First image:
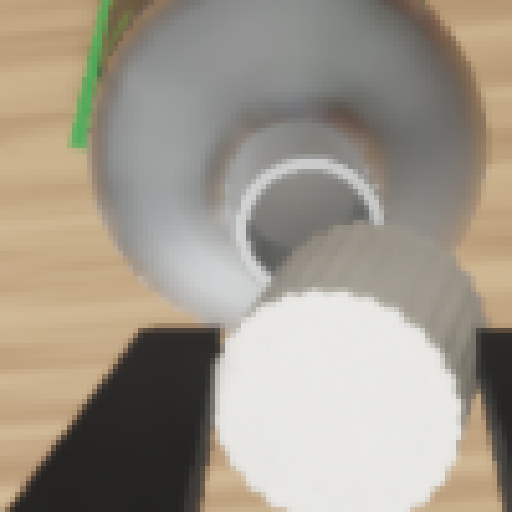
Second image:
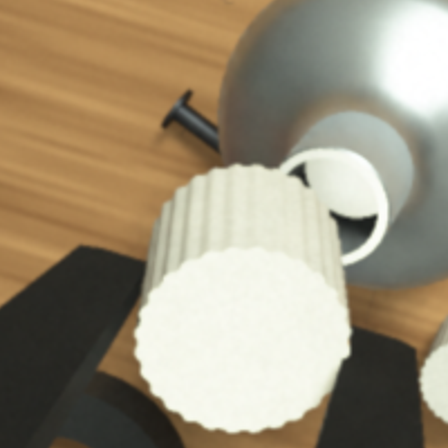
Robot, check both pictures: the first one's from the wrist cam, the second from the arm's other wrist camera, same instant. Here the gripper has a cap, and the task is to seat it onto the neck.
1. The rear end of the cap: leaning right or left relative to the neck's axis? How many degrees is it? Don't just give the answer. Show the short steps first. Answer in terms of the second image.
Leading end at [245, 251]
20 mm back along its center line: [244, 338]
If it were straight, that would be at [188, 322]
The difference has a component of 52.3 px right
At about 9.68 px/mm, that's 52.3 / 9.68 = 5.4 mm
Its rear end leans asin(5.4 / 20) = 16° that way, so its leading end points left
Answer: 16° right
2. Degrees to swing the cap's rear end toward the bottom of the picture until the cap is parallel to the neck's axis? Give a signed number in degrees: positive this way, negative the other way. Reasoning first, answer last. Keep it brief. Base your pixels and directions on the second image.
Leading end at [245, 251]
20 mm back along its center line: [244, 338]
If it were straight, that would be at [188, 322]
The difference has a component of 17.3 px toward the bottom of the picture
At about 9.17 px/mm, that's 17.3 / 9.17 = 1.9 mm
Its rear end leans asin(1.9 / 20) = 5° that way, so its leading end points toward the top of the picture
Answer: -5
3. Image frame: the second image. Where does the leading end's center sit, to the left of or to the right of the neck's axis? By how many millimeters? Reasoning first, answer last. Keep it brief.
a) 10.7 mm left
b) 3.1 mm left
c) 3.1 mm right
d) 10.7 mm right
Leading end at [245, 251], neck at [327, 208]
Gap along the axis ≈ 25.2 mm
Pushed straight on, it lands at [302, 181]
Its miss has a component of 23.7 px left
Scale that way ≈ 7.53 px/mm
Offset = 23.7 / 7.53 = 3.1 mm
Answer: b
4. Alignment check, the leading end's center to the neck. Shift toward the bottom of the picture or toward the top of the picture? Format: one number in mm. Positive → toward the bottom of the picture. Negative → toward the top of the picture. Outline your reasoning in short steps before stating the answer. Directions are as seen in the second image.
Leading end at [245, 251], neck at [327, 208]
Gap along the axis ≈ 25.2 mm
Pushed straight on, it lands at [302, 181]
Its miss has a component of 26.2 px toward the top of the picture
Scale that way ≈ 7.31 px/mm
Offset = 26.2 / 7.31 = 3.6 mm
Answer: 3.6
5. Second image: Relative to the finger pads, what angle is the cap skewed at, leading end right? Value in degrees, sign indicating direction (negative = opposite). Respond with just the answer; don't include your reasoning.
-11
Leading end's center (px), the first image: [375, 328]
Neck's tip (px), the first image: [309, 229]
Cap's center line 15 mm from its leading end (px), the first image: [346, 385]
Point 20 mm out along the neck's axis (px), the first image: [326, 288]
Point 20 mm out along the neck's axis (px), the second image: [286, 264]
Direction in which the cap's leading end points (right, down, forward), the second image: [-0.17, -0.40, 0.90]
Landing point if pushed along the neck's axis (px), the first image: [347, 249]
